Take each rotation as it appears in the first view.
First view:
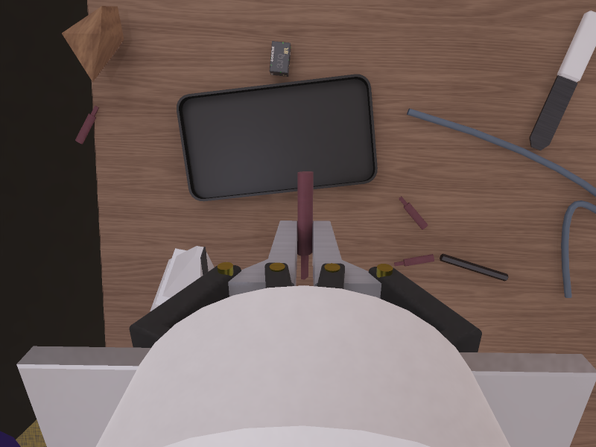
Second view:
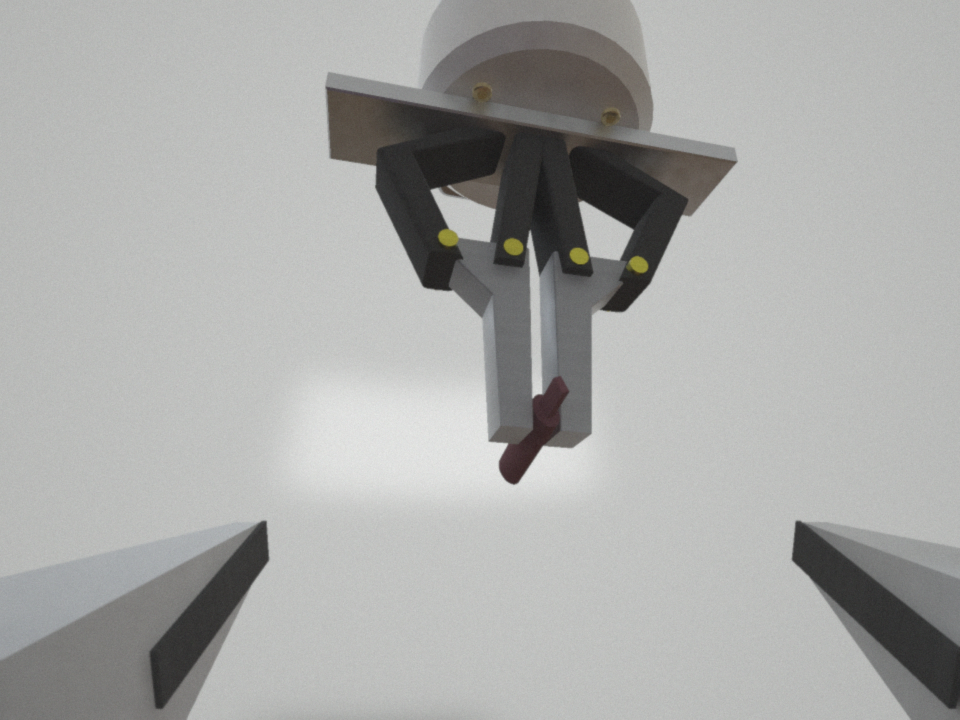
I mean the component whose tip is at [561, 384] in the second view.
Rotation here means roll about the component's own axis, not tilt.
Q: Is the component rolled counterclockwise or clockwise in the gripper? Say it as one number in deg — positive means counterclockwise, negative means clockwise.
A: -23
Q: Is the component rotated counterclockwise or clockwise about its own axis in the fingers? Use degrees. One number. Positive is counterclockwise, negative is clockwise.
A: -23
